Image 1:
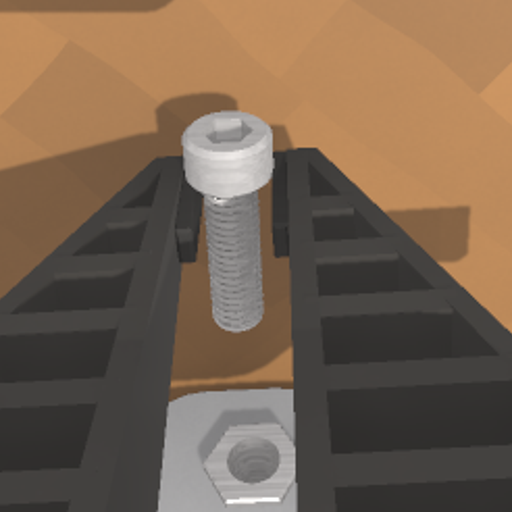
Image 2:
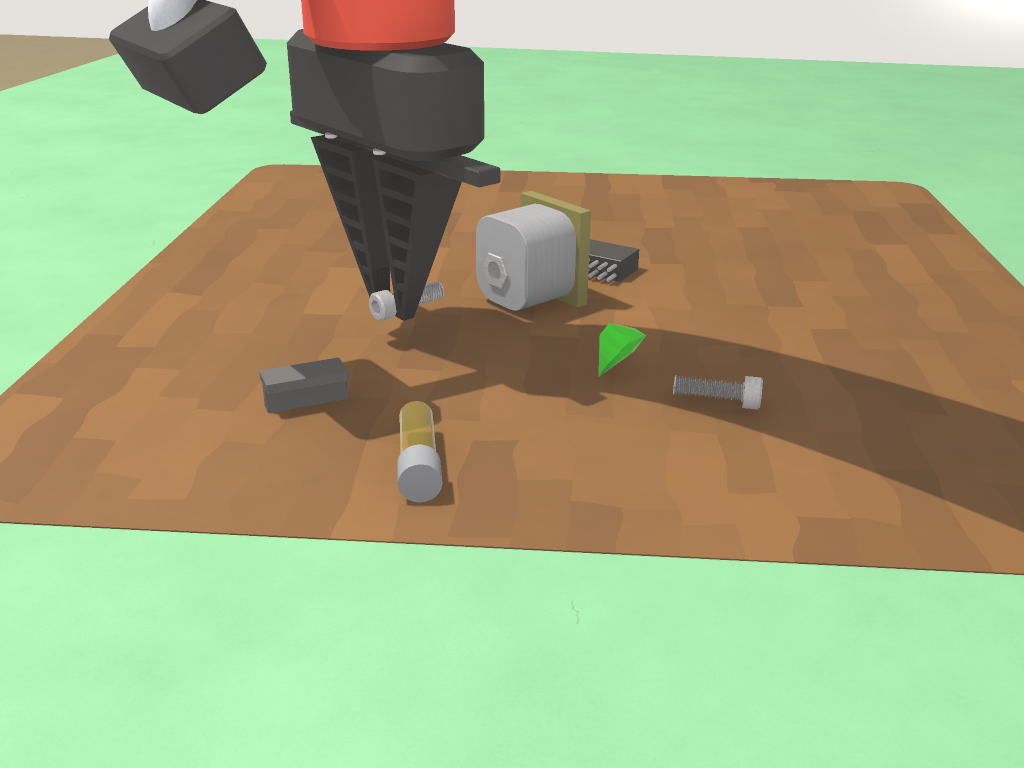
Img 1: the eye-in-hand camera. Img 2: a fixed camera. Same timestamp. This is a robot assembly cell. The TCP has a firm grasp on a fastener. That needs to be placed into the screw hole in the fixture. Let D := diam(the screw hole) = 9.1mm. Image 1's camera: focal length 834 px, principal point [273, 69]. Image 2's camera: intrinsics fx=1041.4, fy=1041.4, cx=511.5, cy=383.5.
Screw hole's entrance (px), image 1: [253, 459]
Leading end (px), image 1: [238, 314]
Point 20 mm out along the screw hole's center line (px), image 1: [244, 375]
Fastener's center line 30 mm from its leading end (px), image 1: [228, 150]
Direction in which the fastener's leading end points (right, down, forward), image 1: [0.03, 0.89, 0.45]
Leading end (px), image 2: [439, 289]
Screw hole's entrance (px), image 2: [494, 271]
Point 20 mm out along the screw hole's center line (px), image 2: [460, 281]
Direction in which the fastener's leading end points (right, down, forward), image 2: [0.78, -0.28, 0.56]
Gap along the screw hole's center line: 32 mm
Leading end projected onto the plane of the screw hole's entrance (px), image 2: [494, 273]
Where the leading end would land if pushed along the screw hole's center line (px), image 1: [253, 453]

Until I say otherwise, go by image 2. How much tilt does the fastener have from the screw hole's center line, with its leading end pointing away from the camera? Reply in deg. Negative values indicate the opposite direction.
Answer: -2

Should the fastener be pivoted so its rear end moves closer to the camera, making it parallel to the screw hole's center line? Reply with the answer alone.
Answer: Yes

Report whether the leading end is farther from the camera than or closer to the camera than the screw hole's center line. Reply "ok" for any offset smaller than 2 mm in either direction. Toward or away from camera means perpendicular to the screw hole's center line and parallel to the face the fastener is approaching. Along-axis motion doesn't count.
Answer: ok

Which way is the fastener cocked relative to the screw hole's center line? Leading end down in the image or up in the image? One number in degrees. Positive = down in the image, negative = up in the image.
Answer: +1

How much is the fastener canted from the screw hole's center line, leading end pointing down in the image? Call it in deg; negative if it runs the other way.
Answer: +1
